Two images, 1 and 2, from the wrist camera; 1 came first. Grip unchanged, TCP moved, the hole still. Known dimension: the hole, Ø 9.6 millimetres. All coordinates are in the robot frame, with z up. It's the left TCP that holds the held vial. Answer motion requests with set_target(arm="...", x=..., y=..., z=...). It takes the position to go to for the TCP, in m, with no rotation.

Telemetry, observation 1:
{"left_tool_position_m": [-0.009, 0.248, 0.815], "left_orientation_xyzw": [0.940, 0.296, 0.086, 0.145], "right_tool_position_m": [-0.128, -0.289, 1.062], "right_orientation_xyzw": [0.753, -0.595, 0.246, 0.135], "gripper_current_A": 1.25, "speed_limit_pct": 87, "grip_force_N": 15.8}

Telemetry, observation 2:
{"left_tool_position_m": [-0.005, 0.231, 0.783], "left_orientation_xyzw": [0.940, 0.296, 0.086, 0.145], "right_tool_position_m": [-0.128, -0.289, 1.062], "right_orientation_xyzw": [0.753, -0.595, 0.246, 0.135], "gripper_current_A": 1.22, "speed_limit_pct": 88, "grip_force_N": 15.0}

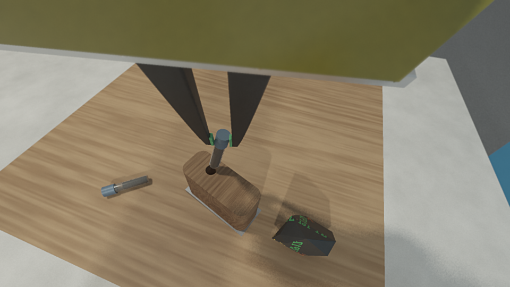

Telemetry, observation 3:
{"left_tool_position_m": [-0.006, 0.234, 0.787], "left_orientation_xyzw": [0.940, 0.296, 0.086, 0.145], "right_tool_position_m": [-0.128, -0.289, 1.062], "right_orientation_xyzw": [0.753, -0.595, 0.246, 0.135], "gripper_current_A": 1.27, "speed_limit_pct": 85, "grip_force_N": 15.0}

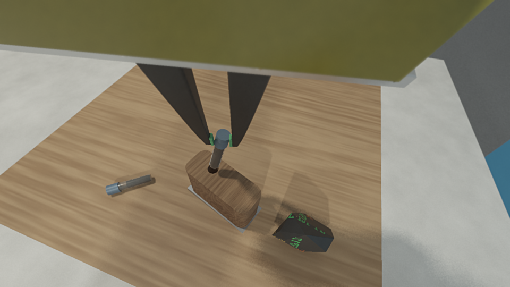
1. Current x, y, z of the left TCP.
[-0.006, 0.234, 0.787]

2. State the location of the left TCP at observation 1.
[-0.009, 0.248, 0.815]
